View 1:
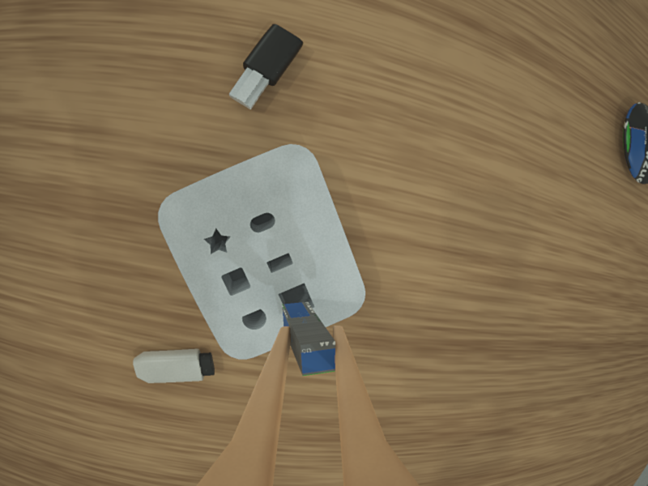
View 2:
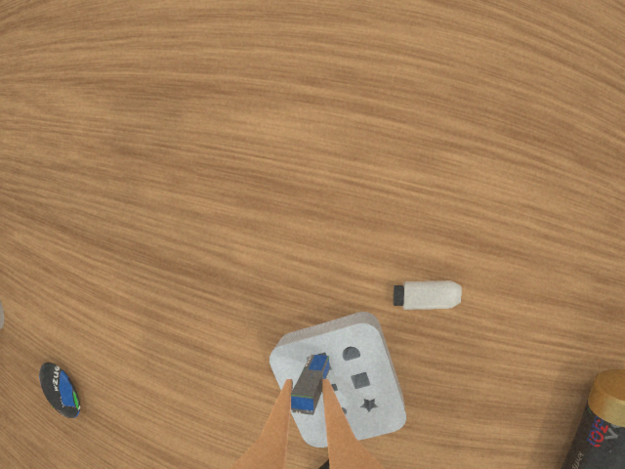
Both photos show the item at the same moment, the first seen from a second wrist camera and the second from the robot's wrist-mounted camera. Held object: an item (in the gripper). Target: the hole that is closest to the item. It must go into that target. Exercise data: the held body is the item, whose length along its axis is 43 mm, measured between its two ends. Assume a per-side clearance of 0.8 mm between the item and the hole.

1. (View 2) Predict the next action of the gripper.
Swing the item's rear end 4° toward the camera, pivoting on its tip. Twist it 20° counterclockwise, as seen from its rear end. Shift the item 4.0 mm away from the camera. Then guide it straight in.

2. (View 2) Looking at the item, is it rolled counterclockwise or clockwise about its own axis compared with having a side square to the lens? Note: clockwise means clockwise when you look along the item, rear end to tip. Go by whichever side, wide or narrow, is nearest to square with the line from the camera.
Counterclockwise
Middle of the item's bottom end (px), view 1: [295, 315]
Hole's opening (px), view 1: [296, 300]
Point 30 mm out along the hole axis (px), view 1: [306, 329]
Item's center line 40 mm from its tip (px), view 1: [316, 354]
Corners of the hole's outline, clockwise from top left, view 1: [277, 294], [304, 282], [314, 307], [289, 318]
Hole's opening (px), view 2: [319, 363]
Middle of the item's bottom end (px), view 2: [319, 363]
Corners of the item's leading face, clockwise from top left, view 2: [310, 354], [329, 355], [329, 371], [310, 370]
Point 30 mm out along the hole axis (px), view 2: [310, 387]
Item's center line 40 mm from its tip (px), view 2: [303, 401]
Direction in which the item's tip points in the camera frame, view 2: [0.23, -0.13, 0.96]
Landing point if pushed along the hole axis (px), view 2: [321, 358]
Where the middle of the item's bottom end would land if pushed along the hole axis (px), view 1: [293, 308]

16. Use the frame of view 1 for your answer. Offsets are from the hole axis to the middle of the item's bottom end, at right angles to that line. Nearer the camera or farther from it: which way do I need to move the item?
Nearer the camera.

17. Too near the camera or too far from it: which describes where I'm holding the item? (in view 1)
Too far from it.
